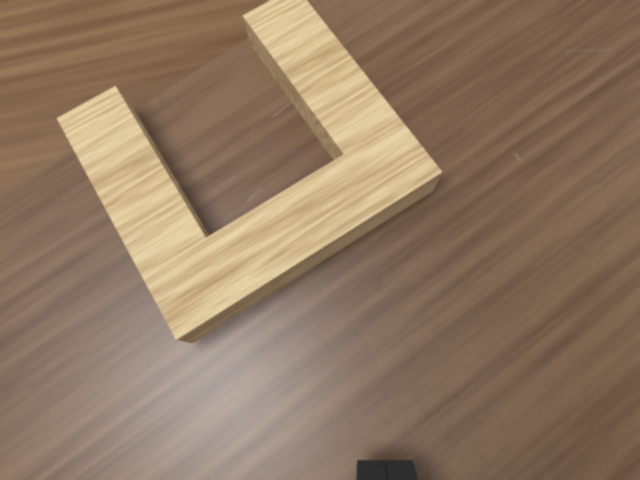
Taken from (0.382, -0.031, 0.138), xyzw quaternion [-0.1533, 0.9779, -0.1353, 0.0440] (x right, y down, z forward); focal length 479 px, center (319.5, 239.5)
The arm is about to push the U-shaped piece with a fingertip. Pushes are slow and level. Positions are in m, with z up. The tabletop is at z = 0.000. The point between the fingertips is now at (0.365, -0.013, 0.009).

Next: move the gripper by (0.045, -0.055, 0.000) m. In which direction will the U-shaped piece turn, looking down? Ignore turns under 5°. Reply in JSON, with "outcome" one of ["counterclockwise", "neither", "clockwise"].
{"outcome": "neither"}

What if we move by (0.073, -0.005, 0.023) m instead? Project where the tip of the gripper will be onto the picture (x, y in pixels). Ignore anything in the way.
(81, 353)

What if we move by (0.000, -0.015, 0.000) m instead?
(401, 413)
